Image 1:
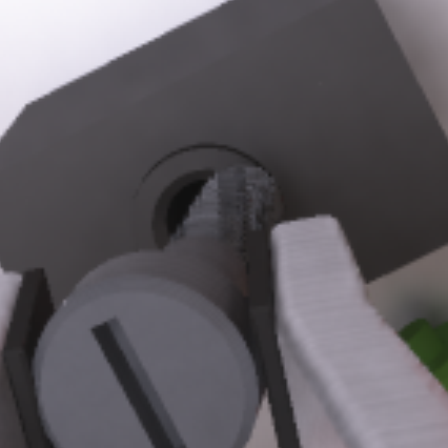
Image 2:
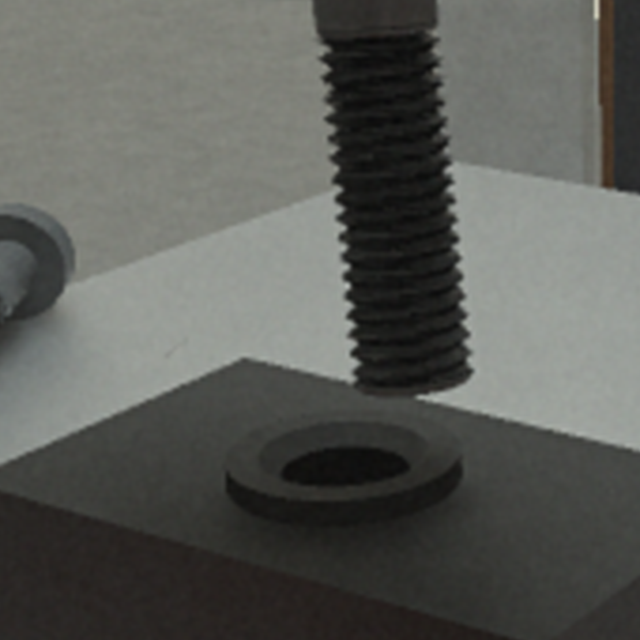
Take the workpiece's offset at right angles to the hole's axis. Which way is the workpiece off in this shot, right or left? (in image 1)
It's off to the right.

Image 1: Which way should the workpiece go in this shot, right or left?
It should go left.

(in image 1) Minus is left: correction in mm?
-5 mm

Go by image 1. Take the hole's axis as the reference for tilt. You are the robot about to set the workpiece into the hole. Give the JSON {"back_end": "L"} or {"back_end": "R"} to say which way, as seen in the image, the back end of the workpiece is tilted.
{"back_end": "L"}

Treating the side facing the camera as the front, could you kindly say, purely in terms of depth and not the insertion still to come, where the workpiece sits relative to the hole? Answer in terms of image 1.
In front of it

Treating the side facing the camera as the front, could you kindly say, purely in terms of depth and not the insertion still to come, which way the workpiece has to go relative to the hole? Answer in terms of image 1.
Toward the back
